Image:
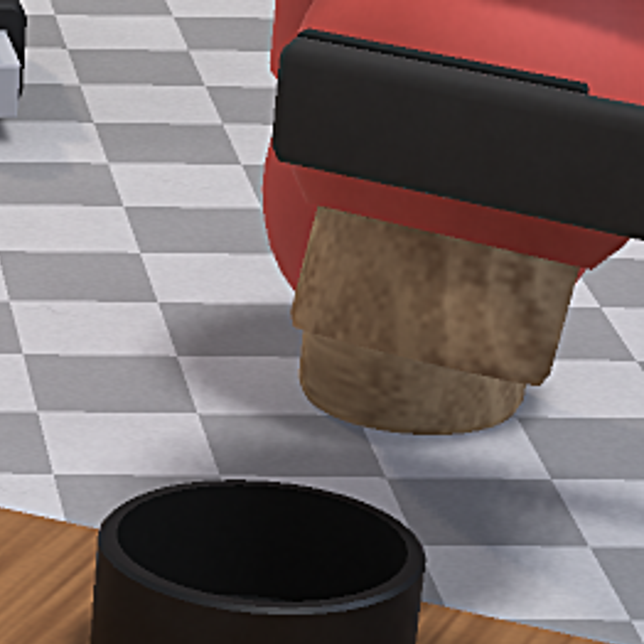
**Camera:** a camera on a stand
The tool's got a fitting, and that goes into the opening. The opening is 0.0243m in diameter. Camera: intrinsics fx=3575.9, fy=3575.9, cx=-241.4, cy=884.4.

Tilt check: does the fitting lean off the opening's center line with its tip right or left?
left
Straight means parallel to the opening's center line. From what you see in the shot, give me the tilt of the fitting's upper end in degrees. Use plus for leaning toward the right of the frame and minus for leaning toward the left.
8.7°
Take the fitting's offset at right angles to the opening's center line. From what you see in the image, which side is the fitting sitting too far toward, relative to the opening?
The right
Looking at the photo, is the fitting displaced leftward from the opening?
No
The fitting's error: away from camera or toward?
Away from the camera.
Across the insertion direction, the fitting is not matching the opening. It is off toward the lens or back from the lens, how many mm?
Back from the lens, 20.3 mm.
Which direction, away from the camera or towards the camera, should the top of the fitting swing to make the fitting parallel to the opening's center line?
towards
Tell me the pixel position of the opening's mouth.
[261, 541]
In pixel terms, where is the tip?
[416, 355]
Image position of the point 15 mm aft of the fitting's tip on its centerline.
[462, 184]
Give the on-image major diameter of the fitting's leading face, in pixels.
252
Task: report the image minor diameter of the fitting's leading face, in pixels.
8
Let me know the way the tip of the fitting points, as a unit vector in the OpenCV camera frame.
[-0.22, 0.95, 0.21]
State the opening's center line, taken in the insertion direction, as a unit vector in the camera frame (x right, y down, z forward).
[-0.02, 0.87, 0.49]
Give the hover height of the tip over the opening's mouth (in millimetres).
9.9
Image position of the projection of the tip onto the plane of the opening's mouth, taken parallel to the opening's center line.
[403, 462]
